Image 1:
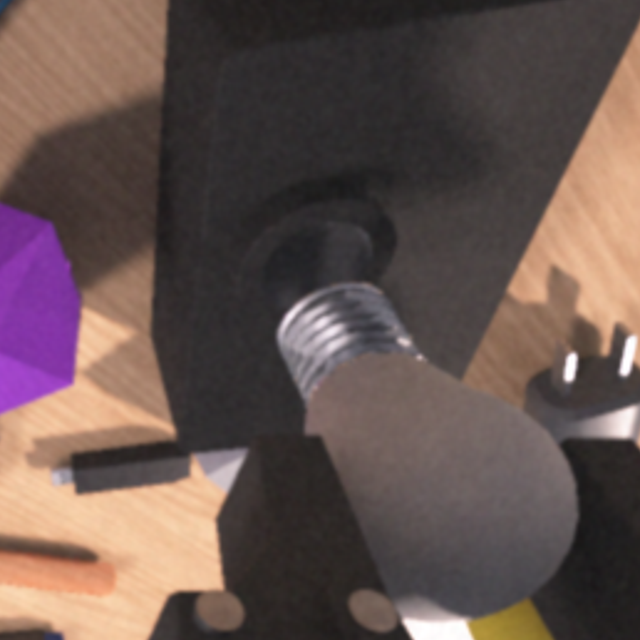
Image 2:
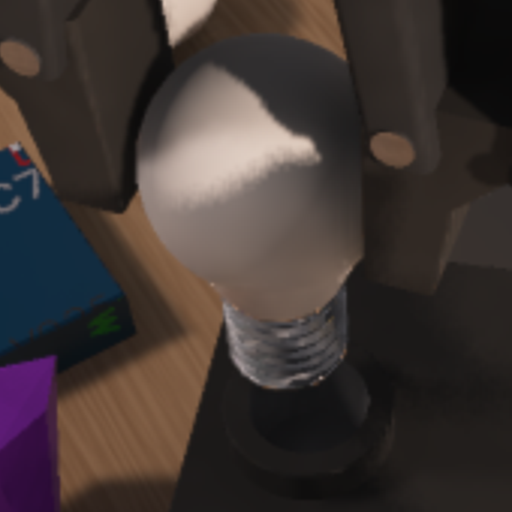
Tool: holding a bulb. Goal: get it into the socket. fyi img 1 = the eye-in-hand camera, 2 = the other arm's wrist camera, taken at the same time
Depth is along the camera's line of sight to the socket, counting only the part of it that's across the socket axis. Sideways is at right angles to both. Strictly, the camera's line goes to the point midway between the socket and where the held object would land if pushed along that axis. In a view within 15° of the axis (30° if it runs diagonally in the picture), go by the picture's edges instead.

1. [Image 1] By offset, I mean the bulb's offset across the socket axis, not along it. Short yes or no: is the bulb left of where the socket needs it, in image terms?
Yes
